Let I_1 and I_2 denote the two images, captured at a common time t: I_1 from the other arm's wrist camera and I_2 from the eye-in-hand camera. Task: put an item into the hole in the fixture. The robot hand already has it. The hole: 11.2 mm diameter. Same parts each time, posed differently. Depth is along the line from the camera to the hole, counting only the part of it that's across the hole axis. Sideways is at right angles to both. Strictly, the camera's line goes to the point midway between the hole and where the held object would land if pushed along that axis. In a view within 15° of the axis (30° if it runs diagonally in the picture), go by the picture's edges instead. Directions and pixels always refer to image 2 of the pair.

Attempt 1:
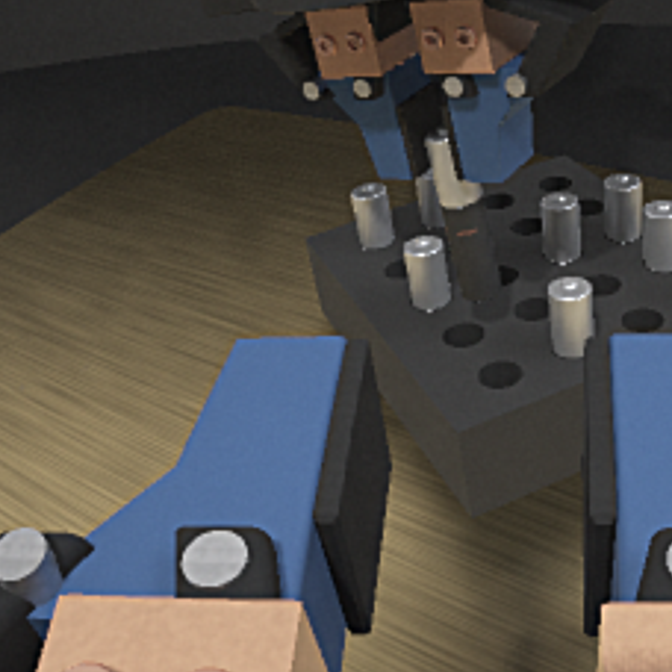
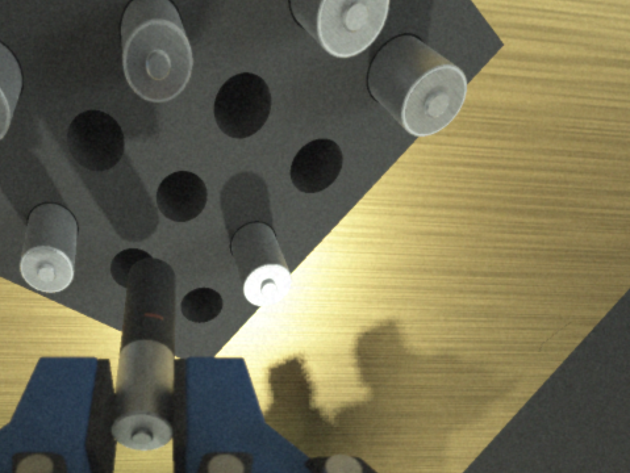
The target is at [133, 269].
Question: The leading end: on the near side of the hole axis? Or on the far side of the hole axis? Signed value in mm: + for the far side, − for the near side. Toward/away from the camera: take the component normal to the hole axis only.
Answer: -4.8

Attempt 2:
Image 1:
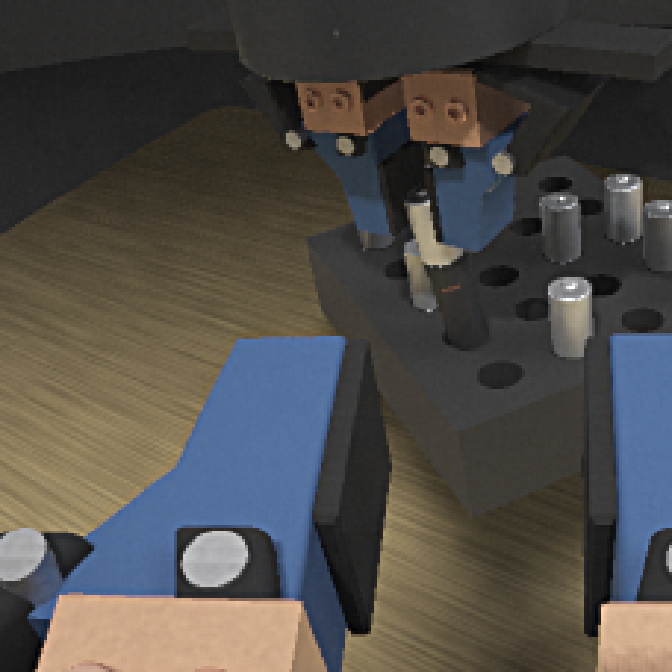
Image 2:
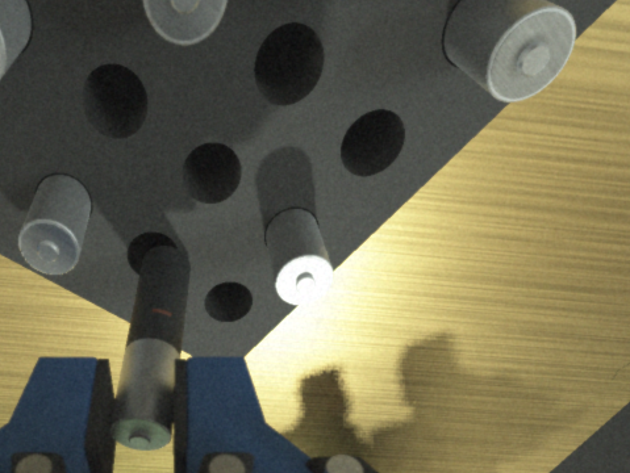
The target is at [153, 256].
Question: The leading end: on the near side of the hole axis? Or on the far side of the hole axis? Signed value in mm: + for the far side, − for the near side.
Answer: 1.4

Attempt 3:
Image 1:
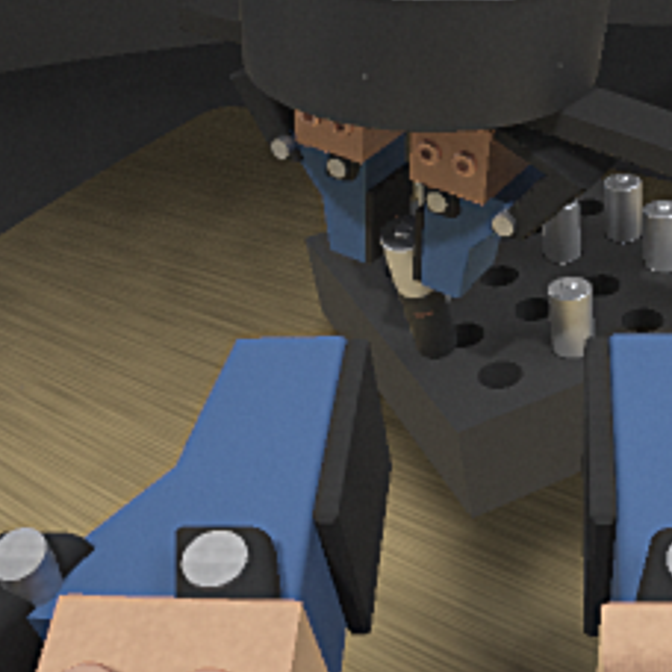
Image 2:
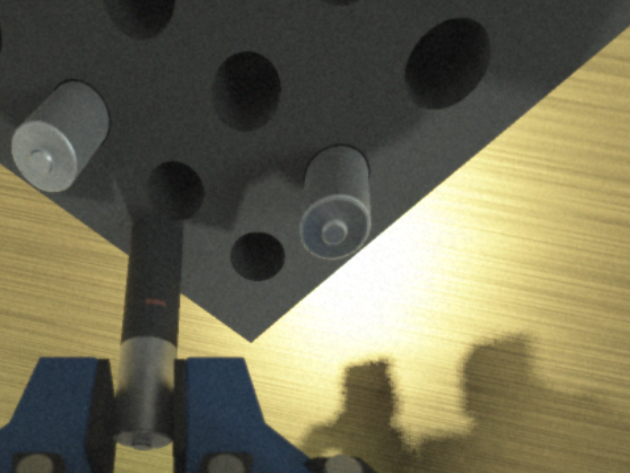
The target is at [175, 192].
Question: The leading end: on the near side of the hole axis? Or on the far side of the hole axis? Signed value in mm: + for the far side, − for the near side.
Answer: 8.3

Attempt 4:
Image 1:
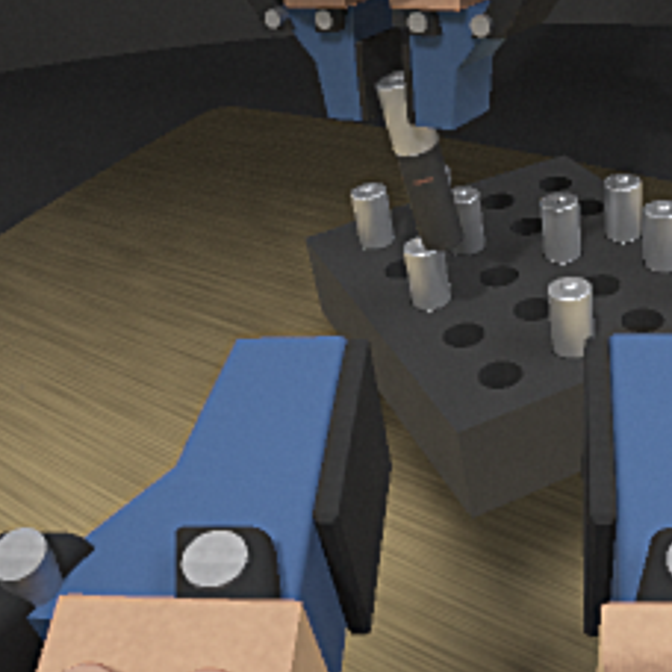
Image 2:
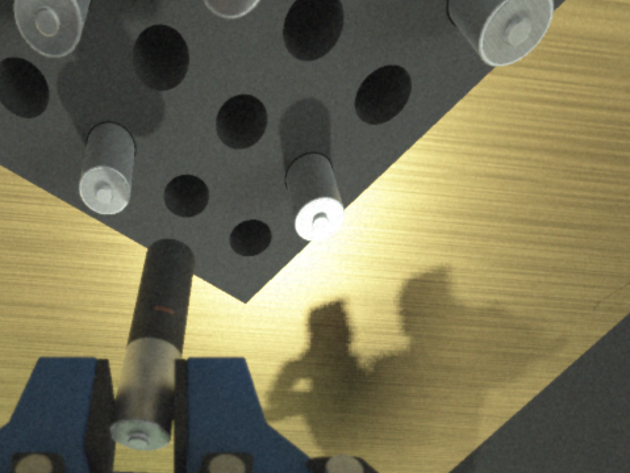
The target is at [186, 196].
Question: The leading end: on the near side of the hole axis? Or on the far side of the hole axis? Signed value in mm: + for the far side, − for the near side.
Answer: -2.1

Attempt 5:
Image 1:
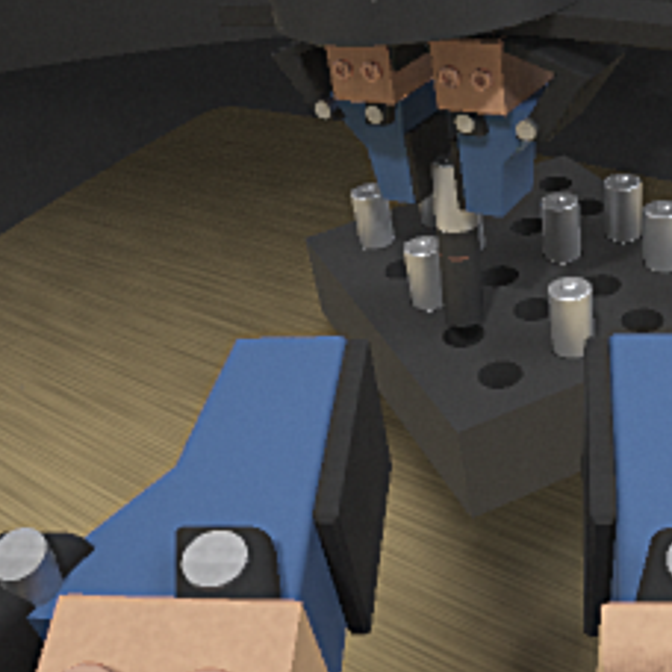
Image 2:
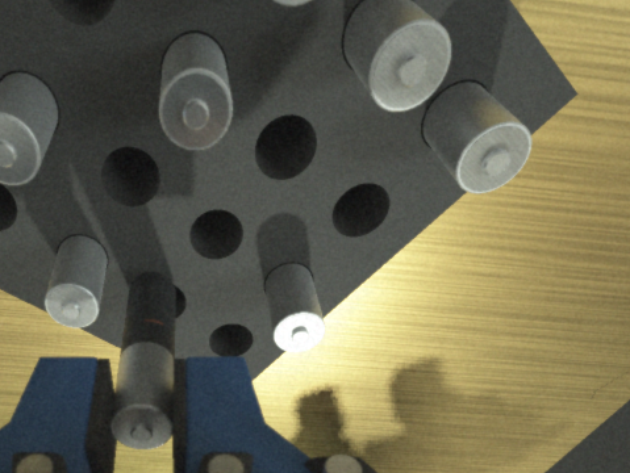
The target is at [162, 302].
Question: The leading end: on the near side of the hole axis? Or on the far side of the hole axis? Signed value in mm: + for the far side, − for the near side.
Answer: -4.1

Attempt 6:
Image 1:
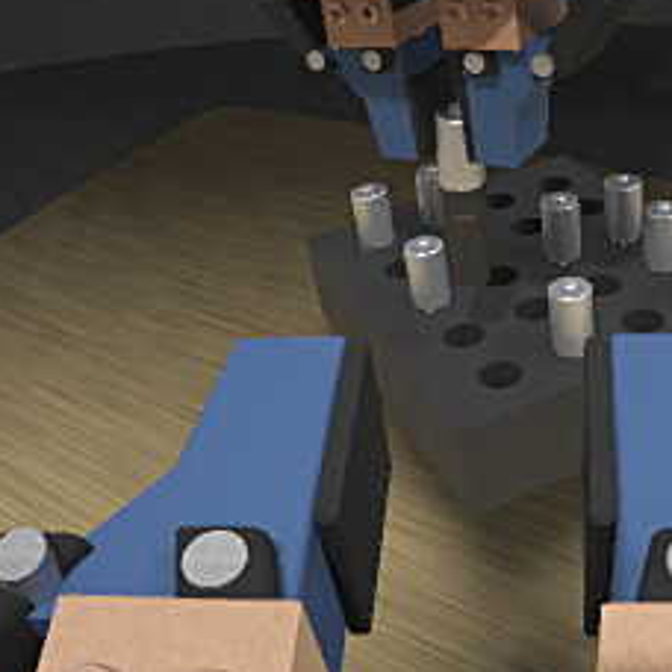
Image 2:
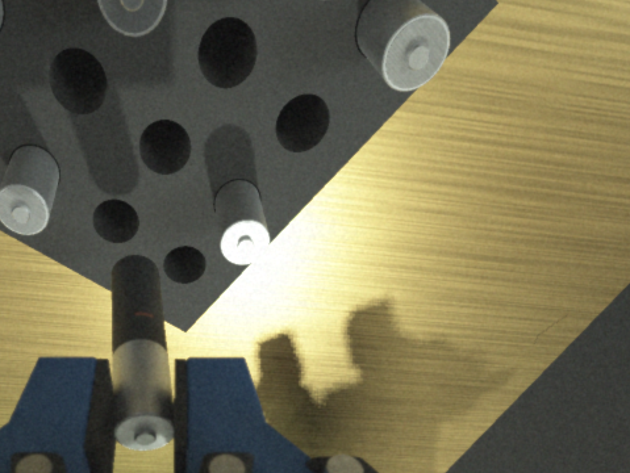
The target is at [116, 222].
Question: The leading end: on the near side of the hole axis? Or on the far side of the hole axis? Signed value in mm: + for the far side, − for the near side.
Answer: 0.7
